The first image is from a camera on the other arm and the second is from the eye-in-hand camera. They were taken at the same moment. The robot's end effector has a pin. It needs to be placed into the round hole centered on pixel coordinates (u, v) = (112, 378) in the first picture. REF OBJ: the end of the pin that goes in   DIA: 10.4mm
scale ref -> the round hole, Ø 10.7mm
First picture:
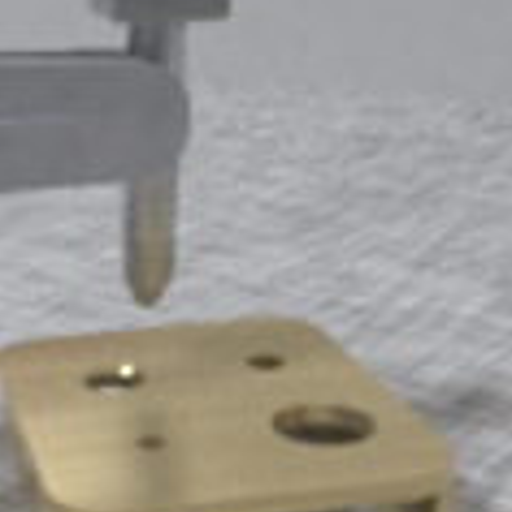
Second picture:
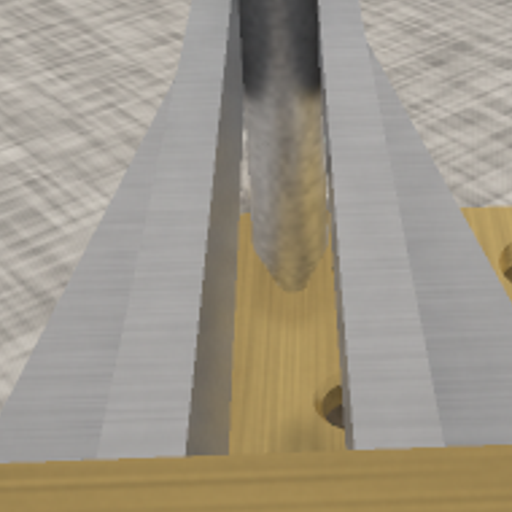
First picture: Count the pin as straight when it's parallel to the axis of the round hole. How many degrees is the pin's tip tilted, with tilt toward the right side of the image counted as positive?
-2°
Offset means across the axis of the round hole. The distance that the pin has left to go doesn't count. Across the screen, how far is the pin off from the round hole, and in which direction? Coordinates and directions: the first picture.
6.8 mm to the right
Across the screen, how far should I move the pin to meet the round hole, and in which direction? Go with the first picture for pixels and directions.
6.8 mm to the left
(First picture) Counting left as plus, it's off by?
-6.8 mm
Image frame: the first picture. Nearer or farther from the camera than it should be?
farther
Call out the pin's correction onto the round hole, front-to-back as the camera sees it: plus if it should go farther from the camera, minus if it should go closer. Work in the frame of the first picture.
-10.6 mm
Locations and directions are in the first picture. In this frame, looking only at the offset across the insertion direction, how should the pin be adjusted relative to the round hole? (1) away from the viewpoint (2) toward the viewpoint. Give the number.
2
